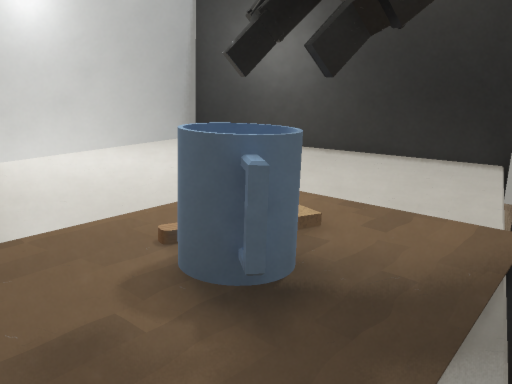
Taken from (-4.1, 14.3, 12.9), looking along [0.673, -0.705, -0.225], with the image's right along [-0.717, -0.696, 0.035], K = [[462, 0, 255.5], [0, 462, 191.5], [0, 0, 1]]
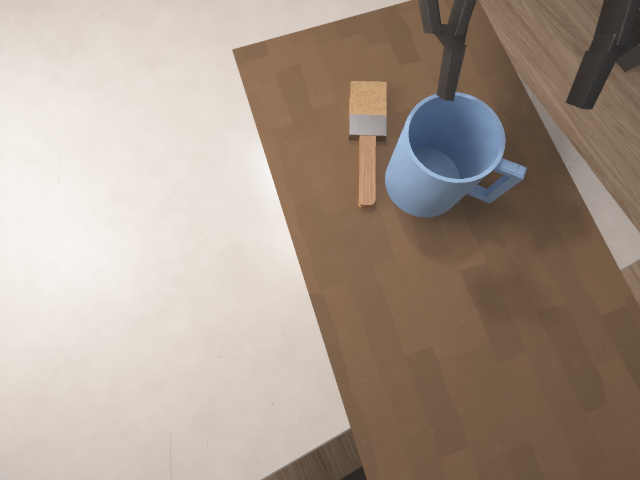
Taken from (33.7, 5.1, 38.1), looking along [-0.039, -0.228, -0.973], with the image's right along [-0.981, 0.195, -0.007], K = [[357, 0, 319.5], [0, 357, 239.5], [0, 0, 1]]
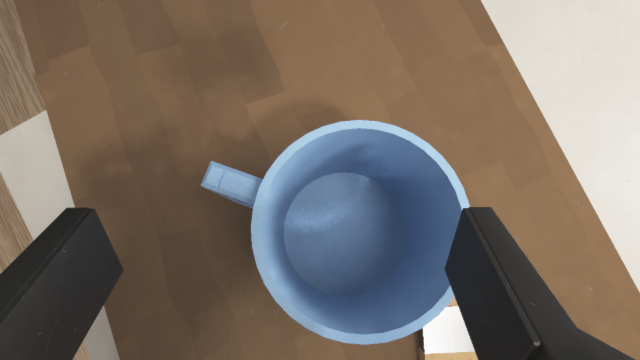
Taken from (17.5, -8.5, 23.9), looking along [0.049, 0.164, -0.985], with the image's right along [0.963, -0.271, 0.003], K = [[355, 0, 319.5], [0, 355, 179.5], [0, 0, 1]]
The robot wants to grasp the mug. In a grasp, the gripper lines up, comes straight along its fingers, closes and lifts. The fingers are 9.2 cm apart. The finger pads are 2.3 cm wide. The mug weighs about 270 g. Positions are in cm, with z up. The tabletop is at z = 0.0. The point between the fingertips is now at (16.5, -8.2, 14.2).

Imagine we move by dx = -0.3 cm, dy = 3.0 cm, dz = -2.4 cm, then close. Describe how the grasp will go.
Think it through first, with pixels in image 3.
Open fingertips: (127, 158) and (390, 158)
Their height above the table: 11.8 cm
Way in: clear.
Between the pads: nothing. They close 1.5 cm to the side of it.
Answer: The fingers miss it, and close on air.

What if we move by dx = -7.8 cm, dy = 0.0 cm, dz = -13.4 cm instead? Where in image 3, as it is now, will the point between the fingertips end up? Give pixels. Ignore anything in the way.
(184, 275)

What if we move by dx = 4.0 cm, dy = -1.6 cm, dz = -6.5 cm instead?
(392, 250)

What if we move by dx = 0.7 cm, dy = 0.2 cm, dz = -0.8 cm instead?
(305, 228)

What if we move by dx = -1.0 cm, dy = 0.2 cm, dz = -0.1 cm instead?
(245, 241)
